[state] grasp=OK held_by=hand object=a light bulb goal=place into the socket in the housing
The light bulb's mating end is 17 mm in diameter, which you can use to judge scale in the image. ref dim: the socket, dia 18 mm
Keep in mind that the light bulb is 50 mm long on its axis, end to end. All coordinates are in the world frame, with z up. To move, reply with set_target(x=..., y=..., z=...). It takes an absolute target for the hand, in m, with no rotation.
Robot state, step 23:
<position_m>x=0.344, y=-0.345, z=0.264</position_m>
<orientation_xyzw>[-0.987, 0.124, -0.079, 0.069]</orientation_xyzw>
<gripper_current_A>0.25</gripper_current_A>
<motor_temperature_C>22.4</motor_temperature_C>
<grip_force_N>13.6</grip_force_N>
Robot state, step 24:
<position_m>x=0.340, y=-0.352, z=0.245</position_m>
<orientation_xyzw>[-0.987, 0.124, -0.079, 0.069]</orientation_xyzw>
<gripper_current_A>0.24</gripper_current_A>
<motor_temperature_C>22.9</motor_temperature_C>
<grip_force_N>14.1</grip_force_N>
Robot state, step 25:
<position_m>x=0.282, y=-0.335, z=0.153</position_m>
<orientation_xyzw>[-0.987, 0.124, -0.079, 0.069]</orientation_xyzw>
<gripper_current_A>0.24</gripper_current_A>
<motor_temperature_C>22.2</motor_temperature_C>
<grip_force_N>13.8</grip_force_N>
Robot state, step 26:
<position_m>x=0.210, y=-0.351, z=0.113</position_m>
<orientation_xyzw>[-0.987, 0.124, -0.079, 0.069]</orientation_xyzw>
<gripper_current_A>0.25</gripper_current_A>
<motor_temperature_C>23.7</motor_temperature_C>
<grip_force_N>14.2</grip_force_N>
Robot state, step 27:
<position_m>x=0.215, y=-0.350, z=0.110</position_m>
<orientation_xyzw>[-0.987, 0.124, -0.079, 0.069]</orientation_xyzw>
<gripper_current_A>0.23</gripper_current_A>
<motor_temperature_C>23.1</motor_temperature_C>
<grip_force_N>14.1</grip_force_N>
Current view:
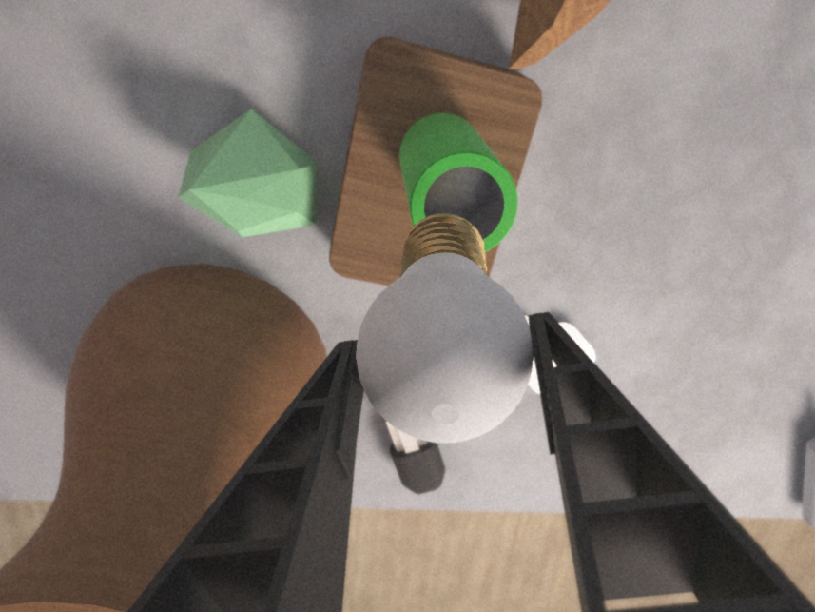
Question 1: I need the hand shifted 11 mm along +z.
set_target(x=0.215, y=-0.350, z=0.121)
